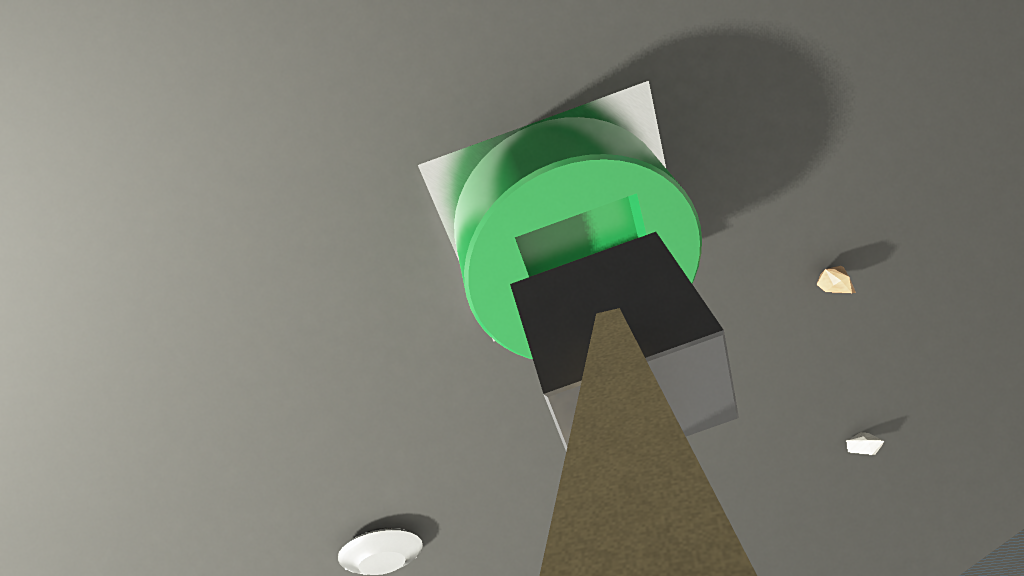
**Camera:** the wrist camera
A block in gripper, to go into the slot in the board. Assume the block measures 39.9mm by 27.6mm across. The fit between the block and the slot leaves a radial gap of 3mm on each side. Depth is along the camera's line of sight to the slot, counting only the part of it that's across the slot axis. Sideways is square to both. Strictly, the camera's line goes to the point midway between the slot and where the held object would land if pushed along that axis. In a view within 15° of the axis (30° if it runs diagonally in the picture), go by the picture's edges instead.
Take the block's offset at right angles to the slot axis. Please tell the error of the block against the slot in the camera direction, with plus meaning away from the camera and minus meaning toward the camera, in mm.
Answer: -31 mm
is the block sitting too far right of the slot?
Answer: no
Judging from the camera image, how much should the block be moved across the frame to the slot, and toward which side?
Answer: 4 mm toward the right
